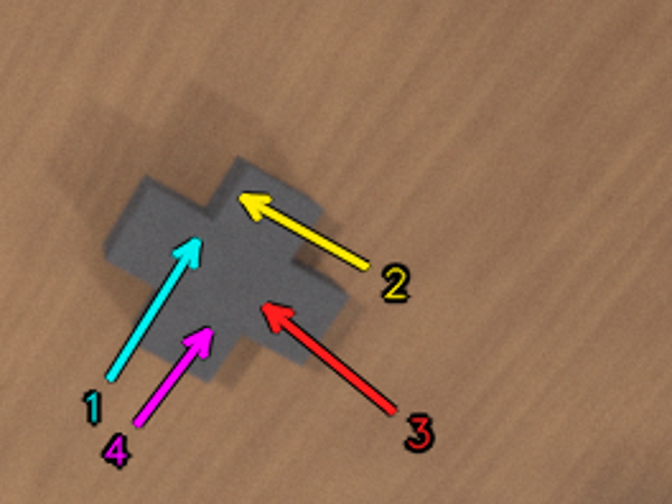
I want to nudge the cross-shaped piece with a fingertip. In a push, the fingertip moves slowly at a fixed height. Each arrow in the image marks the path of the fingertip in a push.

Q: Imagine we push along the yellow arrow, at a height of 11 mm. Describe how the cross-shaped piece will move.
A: It slides, and turns counterclockwise by about 35° (seen from above).
